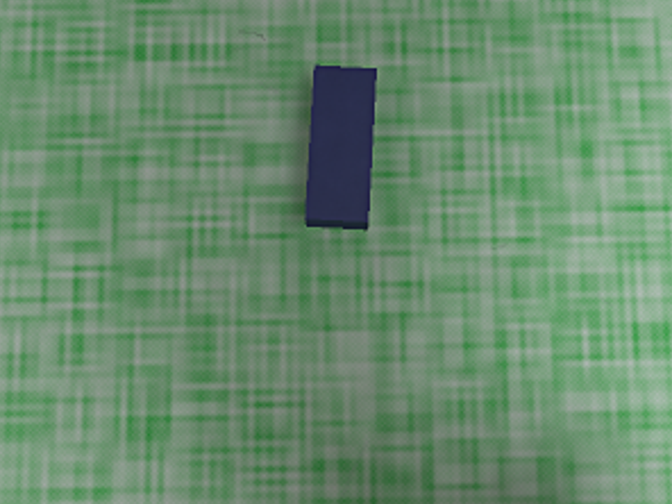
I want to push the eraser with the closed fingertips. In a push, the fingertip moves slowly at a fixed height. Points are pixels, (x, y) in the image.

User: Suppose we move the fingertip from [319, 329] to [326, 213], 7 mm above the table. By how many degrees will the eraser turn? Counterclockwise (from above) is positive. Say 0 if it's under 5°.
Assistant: 0
